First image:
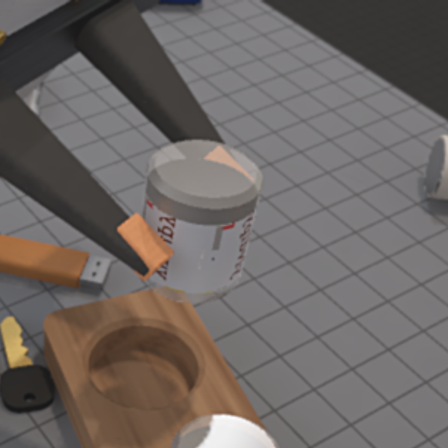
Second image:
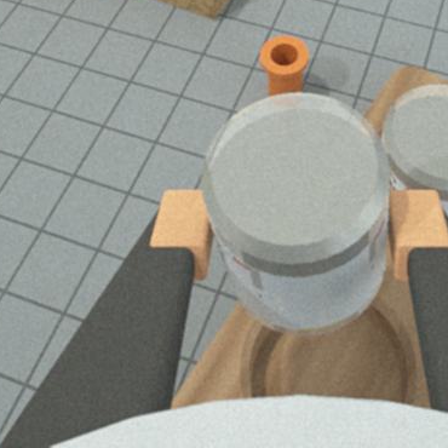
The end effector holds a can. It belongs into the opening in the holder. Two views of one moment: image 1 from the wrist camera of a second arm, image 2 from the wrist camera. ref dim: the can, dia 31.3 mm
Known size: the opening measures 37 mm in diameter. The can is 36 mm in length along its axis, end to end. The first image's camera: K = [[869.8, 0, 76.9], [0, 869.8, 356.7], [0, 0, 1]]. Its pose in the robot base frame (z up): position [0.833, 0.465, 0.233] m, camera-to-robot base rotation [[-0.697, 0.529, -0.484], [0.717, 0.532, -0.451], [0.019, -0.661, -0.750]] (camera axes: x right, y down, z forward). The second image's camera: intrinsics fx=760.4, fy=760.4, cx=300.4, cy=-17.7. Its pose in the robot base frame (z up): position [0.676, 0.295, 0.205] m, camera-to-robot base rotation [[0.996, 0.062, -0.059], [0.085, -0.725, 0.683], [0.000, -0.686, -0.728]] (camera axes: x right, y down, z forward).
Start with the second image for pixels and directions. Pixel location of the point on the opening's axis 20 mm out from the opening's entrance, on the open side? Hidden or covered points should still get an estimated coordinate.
(330,336)
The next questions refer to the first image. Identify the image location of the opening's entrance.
(143,361)
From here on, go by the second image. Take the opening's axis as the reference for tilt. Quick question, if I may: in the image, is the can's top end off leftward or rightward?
It is off 4° leftward.
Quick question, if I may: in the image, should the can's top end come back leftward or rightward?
It should come back 4° rightward.
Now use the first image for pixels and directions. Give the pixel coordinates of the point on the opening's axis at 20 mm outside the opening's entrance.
(148,320)
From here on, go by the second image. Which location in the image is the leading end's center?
(306,257)
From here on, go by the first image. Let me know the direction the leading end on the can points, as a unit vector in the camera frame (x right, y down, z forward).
[-0.05, 0.70, 0.71]
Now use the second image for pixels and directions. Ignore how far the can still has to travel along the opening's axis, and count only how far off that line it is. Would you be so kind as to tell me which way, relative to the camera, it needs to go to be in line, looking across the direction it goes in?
Toward the camera
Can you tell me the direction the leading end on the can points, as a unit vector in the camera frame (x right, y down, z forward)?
[0.06, 0.68, 0.73]
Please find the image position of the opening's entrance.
(328,366)
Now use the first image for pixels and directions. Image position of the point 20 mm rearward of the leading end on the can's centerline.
(196,217)
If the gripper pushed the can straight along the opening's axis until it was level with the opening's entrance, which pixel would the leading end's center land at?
(172,364)
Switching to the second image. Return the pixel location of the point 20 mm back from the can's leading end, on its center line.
(300,211)
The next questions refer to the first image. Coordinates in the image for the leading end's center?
(186,272)
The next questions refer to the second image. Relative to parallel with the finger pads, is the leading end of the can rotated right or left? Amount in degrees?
4 deg right
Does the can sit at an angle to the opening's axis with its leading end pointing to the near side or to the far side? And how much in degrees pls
1 deg to the far side
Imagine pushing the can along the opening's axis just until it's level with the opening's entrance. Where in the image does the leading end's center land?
(305,331)
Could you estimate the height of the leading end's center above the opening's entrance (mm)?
41.6
